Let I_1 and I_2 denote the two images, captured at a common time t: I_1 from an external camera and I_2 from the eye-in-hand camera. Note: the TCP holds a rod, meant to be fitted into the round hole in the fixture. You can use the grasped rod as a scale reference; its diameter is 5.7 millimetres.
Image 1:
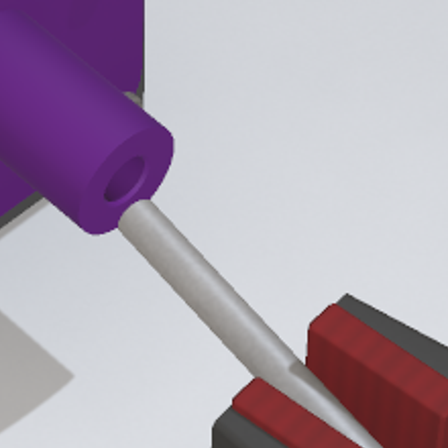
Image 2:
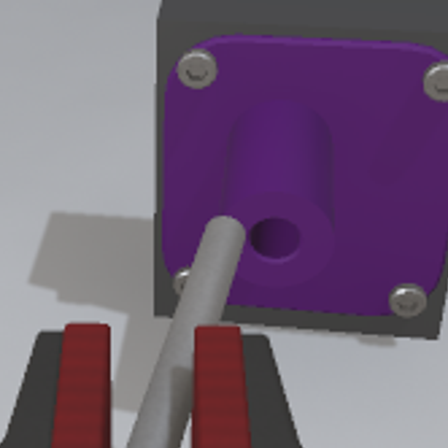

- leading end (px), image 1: (135, 216)
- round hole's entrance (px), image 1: (126, 181)
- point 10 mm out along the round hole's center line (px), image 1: (178, 224)
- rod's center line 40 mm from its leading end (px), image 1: (325, 420)
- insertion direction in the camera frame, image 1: [-0.69, -0.60, 0.40]
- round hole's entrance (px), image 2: (274, 240)
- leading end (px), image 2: (225, 233)
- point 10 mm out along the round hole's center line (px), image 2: (272, 280)
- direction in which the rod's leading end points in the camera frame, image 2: [0.29, -0.55, 0.79]
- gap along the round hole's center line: 9 mm
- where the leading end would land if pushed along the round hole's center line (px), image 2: (229, 197)
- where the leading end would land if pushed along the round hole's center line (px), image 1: (87, 175)

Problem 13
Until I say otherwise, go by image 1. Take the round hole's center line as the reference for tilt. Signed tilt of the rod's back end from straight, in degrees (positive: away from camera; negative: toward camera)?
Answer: -3°

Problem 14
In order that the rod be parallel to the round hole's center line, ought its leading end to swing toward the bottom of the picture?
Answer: yes

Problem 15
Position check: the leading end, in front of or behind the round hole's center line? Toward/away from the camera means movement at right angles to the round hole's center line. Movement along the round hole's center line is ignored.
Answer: in front

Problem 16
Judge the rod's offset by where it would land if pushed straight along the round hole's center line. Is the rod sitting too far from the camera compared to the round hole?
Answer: No

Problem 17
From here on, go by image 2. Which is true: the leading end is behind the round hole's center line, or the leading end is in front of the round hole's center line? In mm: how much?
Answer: in front, 7 mm

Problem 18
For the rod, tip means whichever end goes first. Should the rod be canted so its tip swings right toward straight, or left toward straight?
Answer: Left

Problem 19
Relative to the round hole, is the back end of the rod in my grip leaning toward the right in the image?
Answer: No
